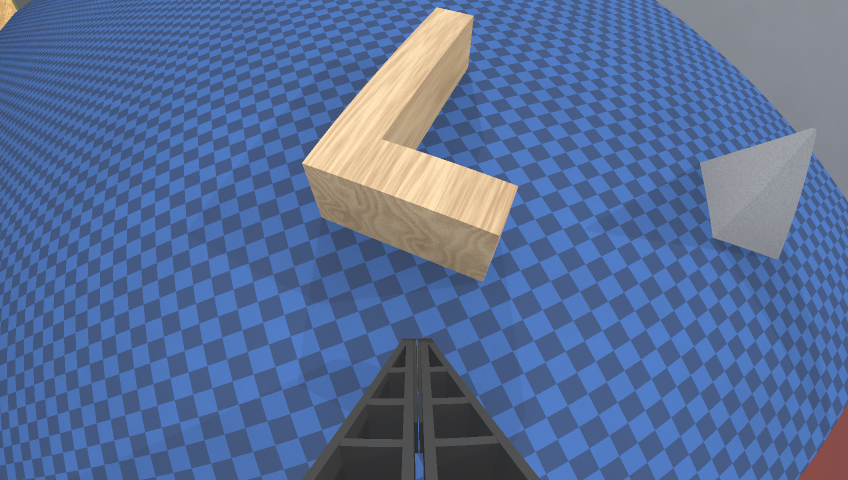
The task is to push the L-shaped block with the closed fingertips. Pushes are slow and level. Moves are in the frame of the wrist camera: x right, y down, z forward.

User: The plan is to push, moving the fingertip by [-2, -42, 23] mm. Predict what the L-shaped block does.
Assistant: It slides along with almost no turn.
